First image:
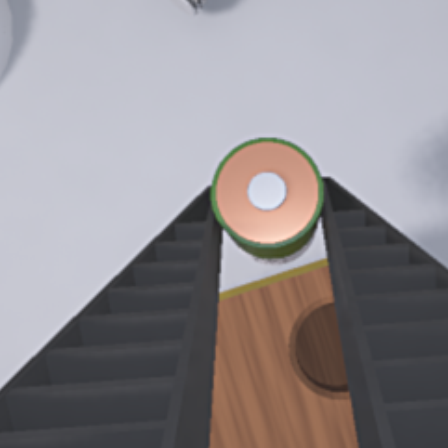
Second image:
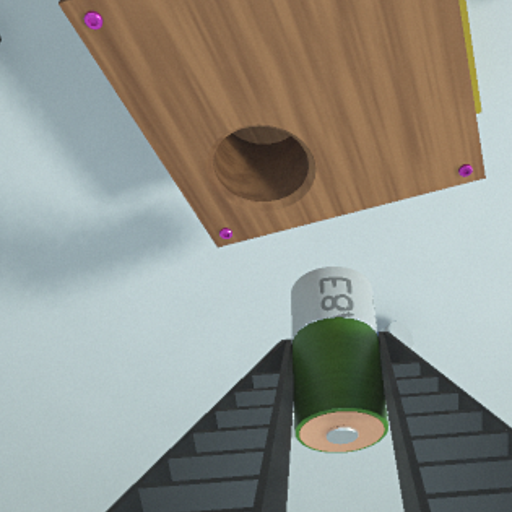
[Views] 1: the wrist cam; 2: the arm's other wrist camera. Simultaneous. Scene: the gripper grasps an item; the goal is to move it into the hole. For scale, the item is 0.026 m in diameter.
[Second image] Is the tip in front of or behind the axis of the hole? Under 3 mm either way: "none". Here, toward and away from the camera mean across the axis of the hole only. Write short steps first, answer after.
Tip at [331, 292], hole at [261, 170]
Gap along the axis ≈ 15.7 mm
Pushed straight in, it lands at [329, 256]
Its miss has a component of 86.8 px away from the viewer
Scale that way ≈ 2.37 px/mm
Offset = 86.8 / 2.37 = 36.6 mm
Answer: behind
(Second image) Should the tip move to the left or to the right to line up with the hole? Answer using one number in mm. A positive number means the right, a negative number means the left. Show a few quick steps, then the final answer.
Tip at [331, 292], hole at [261, 170]
Gap along the axis ≈ 15.7 mm
Pushed straight in, it lands at [329, 256]
Its miss has a component of 64.5 px to the right
Scale that way ≈ 3.24 px/mm
Offset = 64.5 / 3.24 = 19.9 mm
Answer: -19.9
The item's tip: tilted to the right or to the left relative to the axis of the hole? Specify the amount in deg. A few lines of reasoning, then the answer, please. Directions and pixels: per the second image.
Tip at [331, 292]
50 mm back along its center line: [341, 432]
If it were straight, that would be at [341, 432]
The difference has a component of 0.7 px to the right
At about 3.62 px/mm, that's 0.7 / 3.62 = 0.2 mm
Its rear end leans asin(0.2 / 50) = 0° that way
Answer: 0°
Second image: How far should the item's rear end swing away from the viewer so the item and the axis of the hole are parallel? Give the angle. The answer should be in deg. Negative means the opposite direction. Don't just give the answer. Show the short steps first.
If it were straight, the item would be seen about 50° from end-on
It's seen about 50° from end-on
Its rear end leans 50 - 50 = 0°
Answer: 0
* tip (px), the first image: [273, 221]
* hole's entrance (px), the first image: [339, 347]
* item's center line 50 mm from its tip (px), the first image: [267, 191]
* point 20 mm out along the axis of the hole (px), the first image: [344, 349]
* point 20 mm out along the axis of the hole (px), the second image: [260, 220]
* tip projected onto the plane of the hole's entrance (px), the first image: [274, 227]
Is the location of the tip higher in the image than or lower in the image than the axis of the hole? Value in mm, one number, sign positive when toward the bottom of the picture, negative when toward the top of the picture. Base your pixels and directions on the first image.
-36.6
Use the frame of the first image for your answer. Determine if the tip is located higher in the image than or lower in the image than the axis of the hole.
higher
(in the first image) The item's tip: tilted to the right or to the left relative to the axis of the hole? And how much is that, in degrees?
0°
